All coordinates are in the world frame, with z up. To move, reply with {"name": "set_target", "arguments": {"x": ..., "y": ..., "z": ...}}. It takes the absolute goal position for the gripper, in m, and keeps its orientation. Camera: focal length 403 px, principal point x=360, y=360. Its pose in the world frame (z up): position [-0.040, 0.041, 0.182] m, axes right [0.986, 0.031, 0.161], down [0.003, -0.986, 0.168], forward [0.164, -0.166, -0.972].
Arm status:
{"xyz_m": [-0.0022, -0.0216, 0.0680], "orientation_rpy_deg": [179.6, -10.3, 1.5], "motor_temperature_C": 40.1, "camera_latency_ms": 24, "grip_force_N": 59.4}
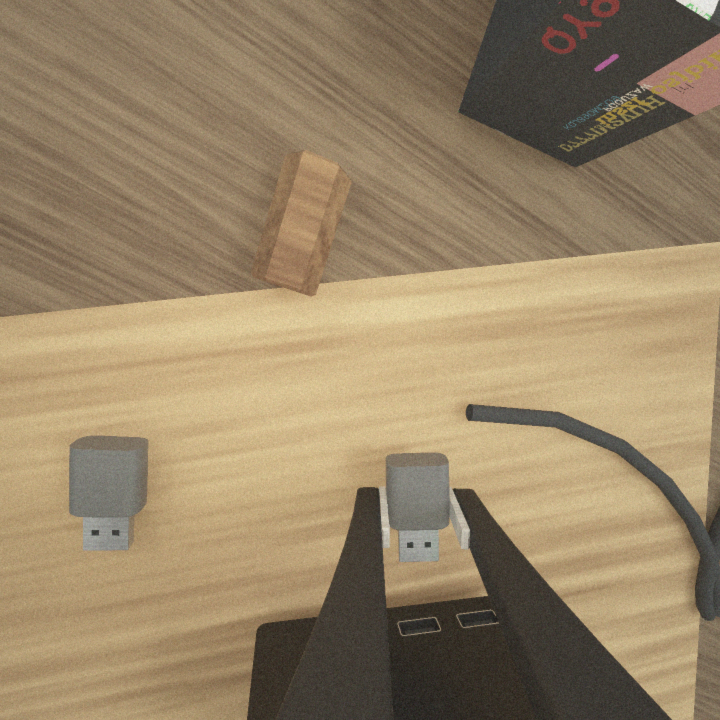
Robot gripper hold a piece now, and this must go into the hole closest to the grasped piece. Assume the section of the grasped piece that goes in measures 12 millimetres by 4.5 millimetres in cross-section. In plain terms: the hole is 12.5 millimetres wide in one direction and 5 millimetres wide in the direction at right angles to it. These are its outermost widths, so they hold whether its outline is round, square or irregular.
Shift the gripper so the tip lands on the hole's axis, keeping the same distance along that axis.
{"name": "set_target", "arguments": {"x": -0.0012, "y": -0.0216, "z": 0.0680}}
